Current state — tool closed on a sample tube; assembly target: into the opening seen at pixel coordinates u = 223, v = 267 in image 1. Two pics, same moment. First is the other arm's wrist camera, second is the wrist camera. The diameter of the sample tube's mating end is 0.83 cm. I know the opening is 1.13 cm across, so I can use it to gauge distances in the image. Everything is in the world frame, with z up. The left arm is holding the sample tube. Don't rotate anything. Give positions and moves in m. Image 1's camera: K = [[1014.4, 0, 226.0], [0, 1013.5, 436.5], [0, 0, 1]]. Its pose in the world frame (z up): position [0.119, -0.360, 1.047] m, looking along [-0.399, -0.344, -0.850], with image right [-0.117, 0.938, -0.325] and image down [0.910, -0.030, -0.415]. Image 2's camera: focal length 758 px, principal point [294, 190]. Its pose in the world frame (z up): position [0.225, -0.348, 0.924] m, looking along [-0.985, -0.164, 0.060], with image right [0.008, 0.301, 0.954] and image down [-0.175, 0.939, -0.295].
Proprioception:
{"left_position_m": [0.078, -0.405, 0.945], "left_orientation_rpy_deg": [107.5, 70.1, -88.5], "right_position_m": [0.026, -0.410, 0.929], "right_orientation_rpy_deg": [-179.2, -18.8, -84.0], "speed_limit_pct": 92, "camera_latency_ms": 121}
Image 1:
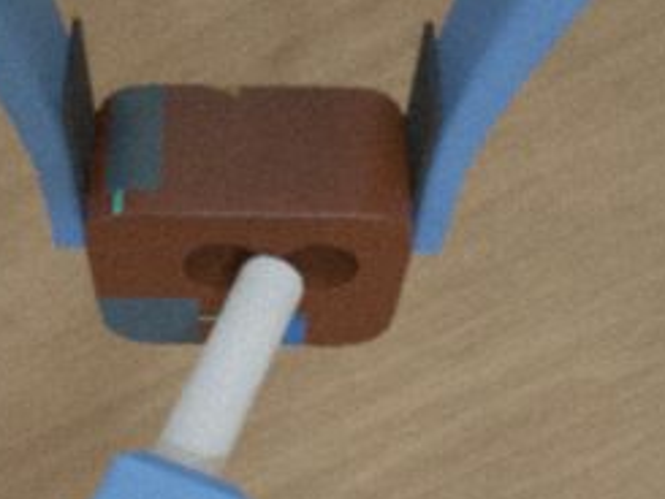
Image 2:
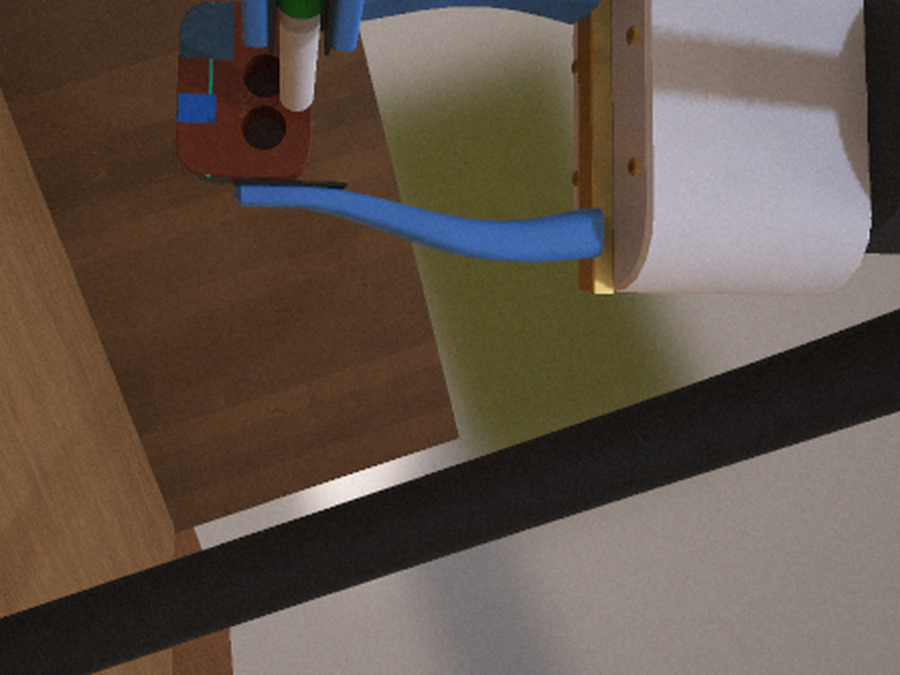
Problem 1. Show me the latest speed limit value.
92%

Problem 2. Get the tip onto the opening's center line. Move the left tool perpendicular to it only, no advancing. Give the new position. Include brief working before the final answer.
Now at [0.078, -0.405, 0.945]
Move by [0.001, -0.009, -0.005]
x: 0.078 + 0.001 = 0.079
y: -0.405 - 0.009 = -0.414
z: 0.945 - 0.005 = 0.940
=> [0.079, -0.414, 0.940]
